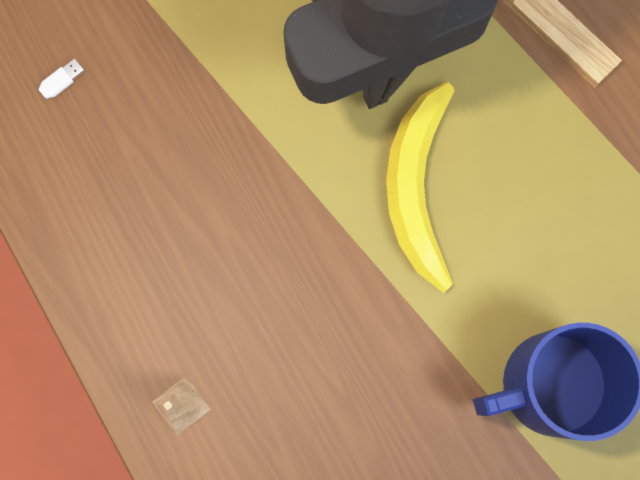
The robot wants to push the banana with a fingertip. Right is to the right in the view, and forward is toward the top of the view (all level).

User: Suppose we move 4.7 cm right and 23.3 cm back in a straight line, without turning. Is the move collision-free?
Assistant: No
